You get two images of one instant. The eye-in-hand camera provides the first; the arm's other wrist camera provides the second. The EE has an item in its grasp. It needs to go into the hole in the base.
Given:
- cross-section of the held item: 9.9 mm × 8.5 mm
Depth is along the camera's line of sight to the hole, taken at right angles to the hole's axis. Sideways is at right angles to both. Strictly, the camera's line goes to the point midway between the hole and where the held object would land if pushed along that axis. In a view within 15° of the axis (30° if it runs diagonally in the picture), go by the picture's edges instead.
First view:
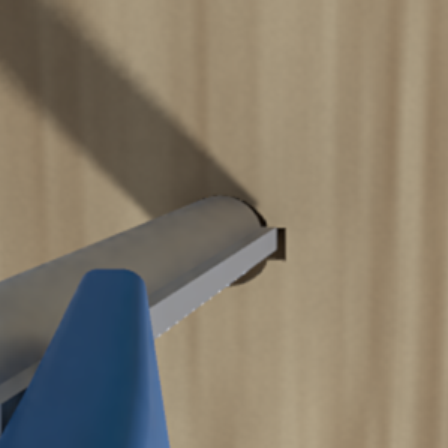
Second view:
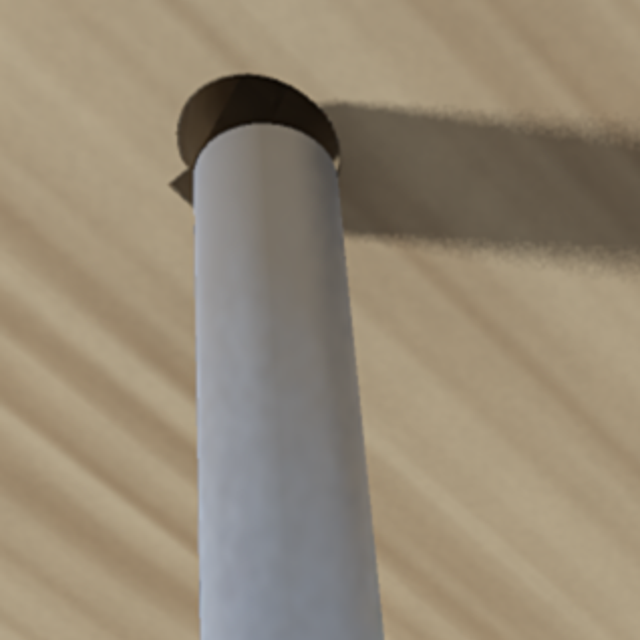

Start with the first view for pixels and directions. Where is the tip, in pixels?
(219, 238)
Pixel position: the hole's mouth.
(223, 241)
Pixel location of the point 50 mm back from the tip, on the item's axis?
(42, 337)
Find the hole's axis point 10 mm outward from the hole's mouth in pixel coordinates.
(200, 283)
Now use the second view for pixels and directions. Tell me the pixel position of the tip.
(267, 180)
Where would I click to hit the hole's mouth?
(259, 147)
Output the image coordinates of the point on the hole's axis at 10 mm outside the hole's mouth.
(226, 215)
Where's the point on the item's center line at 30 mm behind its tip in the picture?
(287, 521)
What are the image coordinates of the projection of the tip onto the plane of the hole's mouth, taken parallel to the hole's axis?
(274, 165)
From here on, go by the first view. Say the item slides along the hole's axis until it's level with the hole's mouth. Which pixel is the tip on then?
(224, 229)
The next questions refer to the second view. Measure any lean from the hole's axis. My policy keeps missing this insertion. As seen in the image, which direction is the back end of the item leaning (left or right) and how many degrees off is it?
Right, 15 degrees
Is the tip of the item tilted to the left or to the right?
The tip is tilted to the left.
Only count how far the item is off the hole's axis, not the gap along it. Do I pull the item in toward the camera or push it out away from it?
Pull it in toward the camera, 0.6 mm.
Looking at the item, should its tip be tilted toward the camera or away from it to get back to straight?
away
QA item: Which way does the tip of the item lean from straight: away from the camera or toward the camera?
The tip leans 5° toward the camera.
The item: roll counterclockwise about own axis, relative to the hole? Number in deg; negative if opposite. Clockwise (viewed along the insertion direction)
3
